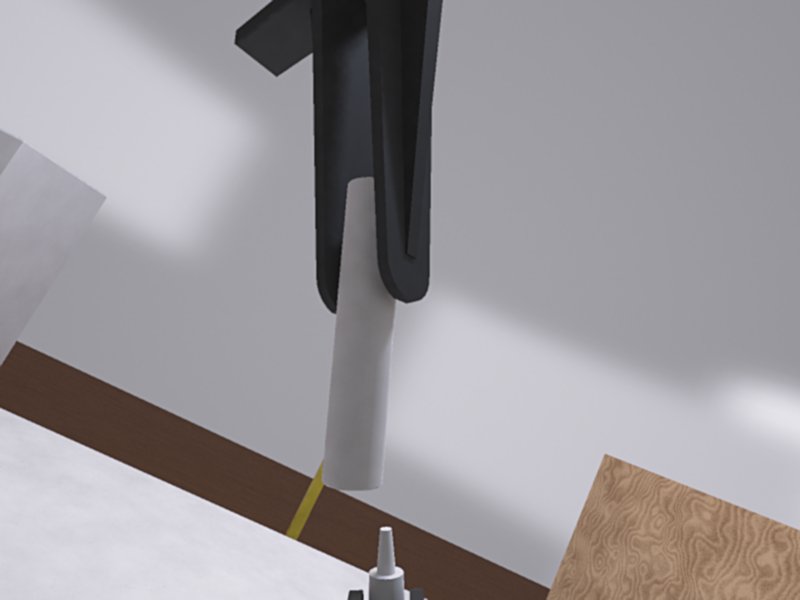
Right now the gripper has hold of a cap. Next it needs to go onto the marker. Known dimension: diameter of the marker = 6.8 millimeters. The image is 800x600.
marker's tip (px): (385, 528)
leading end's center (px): (352, 482)
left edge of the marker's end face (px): (380, 529)
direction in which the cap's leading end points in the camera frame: [-0.07, 0.99, -0.12]
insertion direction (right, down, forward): [0.01, 0.98, -0.18]
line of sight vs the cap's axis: 75.3°
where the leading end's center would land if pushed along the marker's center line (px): (351, 534)
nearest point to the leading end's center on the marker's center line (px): (385, 478)
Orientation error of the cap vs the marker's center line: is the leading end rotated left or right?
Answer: left
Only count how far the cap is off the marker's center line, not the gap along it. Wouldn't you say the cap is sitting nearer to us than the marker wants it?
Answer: Yes
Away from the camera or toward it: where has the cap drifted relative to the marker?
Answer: Toward it
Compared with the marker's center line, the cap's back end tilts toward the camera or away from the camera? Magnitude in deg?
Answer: 3.9° toward
